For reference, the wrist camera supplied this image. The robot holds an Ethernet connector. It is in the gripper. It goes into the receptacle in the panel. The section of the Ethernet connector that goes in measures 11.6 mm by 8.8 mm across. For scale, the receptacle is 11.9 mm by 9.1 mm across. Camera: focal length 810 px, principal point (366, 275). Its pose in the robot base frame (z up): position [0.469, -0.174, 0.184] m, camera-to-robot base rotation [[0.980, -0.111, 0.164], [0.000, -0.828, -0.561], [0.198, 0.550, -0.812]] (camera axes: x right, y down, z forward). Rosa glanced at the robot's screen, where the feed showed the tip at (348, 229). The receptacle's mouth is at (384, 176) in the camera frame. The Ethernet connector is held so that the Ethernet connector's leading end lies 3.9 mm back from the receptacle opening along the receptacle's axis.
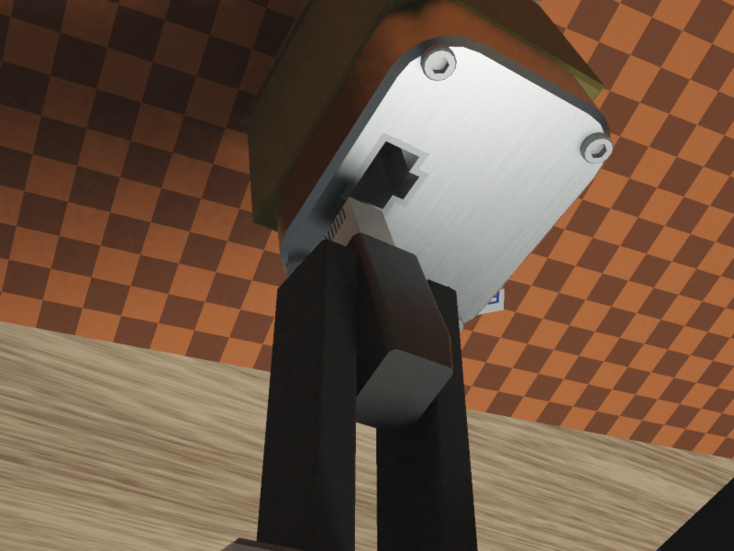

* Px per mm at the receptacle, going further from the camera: 4.9
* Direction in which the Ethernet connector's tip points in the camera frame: [-0.18, -0.56, 0.81]
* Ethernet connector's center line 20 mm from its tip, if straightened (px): (364, 306)
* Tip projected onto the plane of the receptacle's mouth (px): (345, 216)
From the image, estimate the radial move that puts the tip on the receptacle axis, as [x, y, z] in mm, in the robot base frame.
[6.6, 7.9, 1.1]
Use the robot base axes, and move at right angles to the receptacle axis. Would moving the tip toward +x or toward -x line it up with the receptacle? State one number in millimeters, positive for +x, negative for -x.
7
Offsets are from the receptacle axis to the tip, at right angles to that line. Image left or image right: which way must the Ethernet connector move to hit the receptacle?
Image right
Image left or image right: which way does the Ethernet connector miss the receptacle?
Image left
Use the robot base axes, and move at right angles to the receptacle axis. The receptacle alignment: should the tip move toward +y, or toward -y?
+y
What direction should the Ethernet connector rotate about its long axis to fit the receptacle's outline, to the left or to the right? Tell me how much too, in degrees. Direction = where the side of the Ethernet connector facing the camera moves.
0.0°
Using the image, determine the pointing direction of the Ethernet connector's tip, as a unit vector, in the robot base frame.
[0.02, 0.02, -1.00]
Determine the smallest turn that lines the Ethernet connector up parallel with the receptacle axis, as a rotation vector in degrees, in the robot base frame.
[4, -2, 0]
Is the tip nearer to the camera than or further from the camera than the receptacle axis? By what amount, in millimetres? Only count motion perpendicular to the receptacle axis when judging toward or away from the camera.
6 mm further
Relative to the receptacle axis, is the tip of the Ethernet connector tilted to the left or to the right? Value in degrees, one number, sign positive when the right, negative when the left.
-2.9
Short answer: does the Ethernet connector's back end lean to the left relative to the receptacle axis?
No
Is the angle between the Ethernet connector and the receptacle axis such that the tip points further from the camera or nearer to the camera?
Further
